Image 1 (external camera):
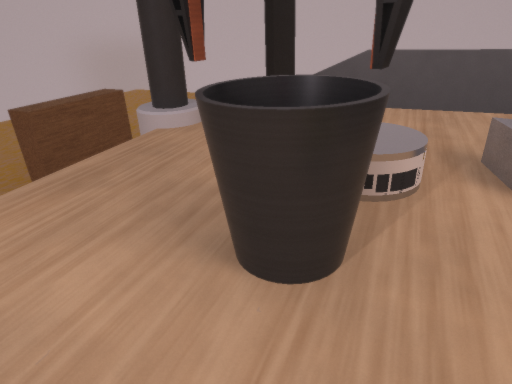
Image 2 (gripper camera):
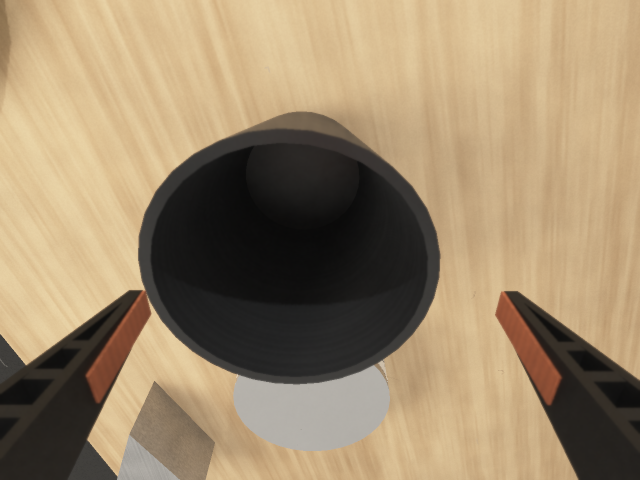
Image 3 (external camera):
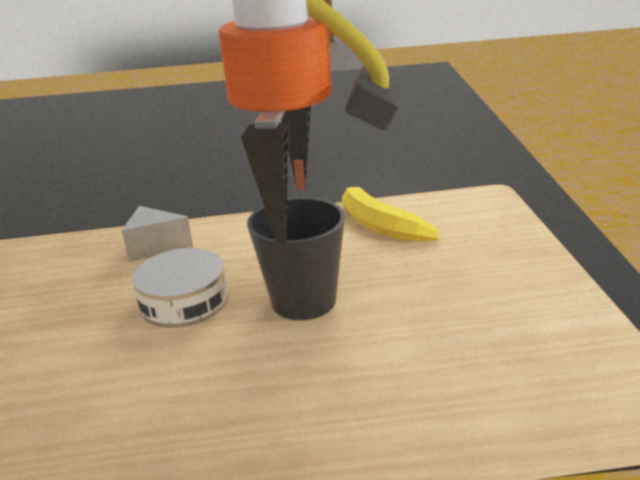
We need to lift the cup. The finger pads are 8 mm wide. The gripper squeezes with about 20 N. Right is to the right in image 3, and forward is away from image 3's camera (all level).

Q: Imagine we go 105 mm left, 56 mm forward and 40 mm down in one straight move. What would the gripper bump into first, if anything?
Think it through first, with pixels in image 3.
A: Path of the gripper's tip: (292, 213) to (190, 230)
Height above the table: 98 mm to 58 mm
Nothing is in the way.
Answer: Nothing
